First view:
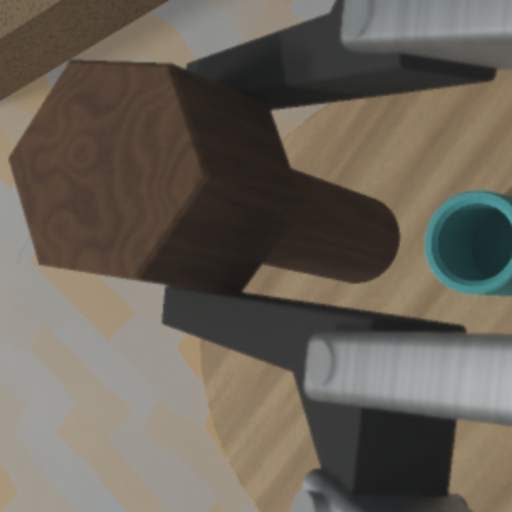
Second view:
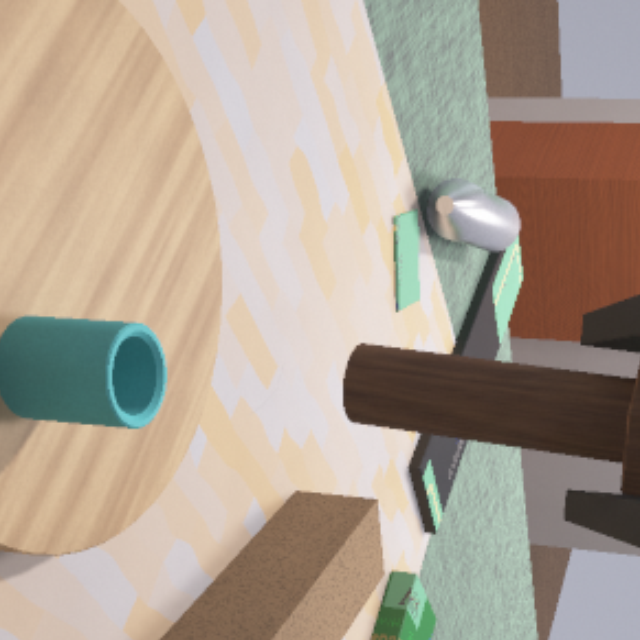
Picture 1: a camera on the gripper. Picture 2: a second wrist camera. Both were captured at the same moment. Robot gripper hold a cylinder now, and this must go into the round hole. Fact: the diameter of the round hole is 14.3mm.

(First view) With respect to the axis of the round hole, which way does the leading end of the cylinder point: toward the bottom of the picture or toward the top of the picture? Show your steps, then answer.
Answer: Leading end at [357, 239]
50 mm back along its center line: [205, 196]
If it were straight, that would be at [199, 218]
The difference has a component of 23.3 px toward the top of the picture
At about 7.87 px/mm, that's 23.3 / 7.87 = 3.0 mm
Its back end leans asin(3.0 / 50) = 3° that way, so its leading end points toward the bottom of the picture
Answer: down
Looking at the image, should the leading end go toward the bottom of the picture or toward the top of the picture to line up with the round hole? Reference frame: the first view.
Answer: up
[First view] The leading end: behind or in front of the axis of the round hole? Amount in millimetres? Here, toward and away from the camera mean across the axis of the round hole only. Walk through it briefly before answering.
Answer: The first view: leading end at [357, 239], round hole at [474, 242]
The second view: leading end at [359, 383], round hole at [139, 376]
Let g be the gap along the axis, d the offset away from the first view's camera, and s the offset downward in the first view
s ≈ 2.4 mm
In the first view it looks 17.6 mm out along the axis: 0.32 g + 0.95 d - 0.01 s = 17.6
In the second view it looks 36.6 mm out along the axis: 0.84 g + 0.54 d + 0.06 s = 36.6
Solving: g = 40.2 mm, d = 5.0 mm
Answer: behind, 5.0 mm
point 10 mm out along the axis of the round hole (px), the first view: [455, 239]
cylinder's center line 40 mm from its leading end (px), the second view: [581, 414]
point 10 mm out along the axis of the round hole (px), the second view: [188, 380]
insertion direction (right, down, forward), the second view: [-0.97, -0.10, 0.23]
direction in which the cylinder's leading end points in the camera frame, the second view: [-0.96, -0.16, 0.24]
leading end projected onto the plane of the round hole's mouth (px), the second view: [155, 367]
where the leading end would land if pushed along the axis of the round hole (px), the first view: [446, 251]
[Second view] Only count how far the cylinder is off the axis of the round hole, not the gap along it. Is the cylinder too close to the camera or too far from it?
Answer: Too far
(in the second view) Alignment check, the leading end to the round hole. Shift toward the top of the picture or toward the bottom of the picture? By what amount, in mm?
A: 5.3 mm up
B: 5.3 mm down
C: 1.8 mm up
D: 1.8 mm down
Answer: D
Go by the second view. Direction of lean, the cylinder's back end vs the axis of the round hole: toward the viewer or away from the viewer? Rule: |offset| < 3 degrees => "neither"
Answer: neither
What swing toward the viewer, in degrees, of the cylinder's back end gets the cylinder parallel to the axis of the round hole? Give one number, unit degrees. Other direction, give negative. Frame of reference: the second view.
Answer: -1
